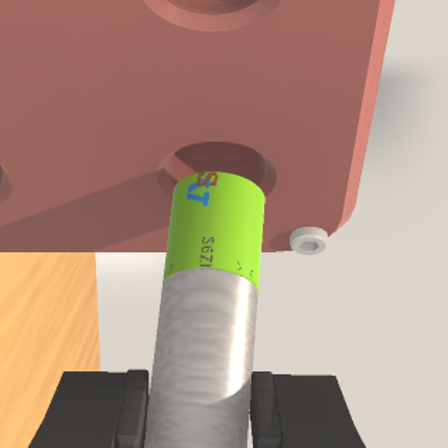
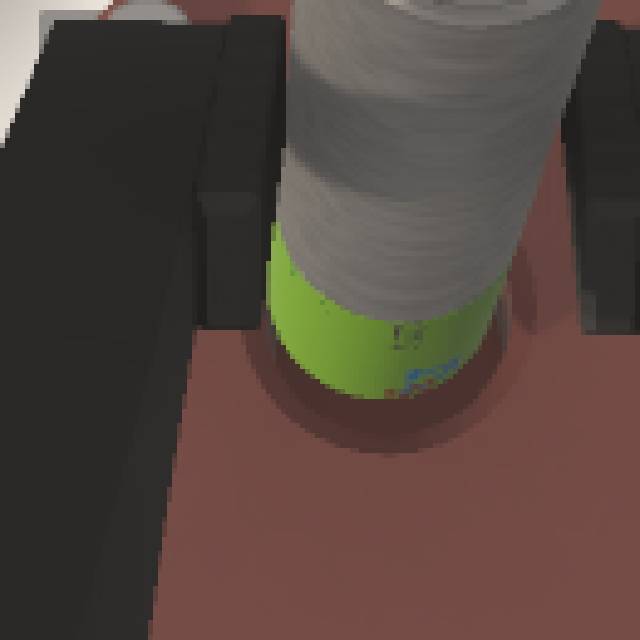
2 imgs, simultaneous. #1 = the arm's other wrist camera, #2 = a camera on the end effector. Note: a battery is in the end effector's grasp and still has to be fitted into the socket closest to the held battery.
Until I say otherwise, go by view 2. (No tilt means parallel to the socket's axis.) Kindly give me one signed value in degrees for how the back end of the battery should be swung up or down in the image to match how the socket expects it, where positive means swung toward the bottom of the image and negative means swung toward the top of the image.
+4°

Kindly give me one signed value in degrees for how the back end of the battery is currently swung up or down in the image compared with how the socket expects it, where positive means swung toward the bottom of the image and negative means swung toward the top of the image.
-4°

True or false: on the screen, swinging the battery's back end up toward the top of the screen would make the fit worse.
True

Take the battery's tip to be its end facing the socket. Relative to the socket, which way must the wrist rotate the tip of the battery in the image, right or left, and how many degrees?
Right, 4 degrees
